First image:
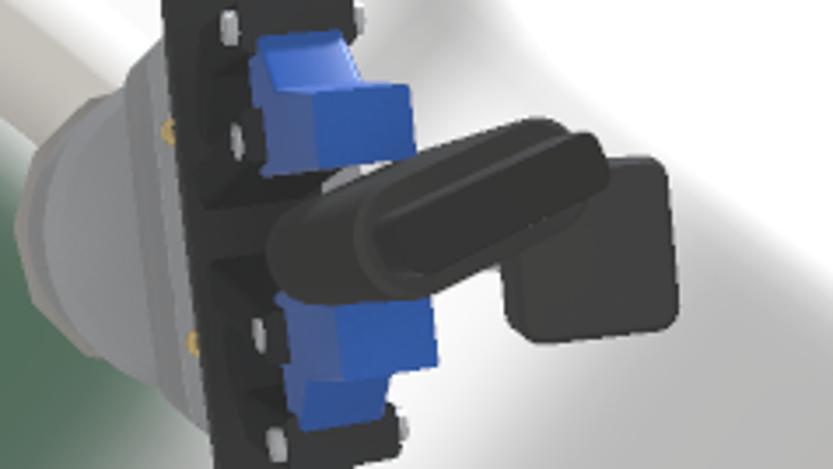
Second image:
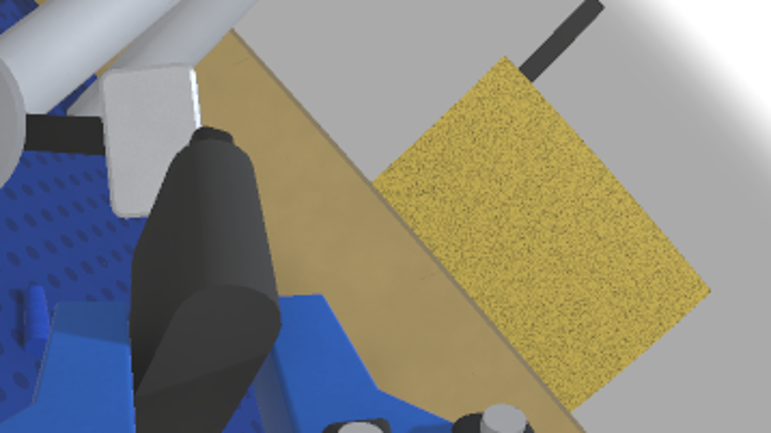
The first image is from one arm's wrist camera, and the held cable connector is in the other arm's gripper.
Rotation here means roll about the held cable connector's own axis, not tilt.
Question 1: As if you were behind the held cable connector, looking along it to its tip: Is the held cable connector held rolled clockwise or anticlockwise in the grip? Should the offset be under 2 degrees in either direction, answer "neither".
clockwise
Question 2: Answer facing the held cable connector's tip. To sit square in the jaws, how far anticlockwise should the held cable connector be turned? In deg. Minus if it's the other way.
-17
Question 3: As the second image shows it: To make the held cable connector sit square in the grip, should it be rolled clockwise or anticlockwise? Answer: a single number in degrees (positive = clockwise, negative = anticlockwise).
-17
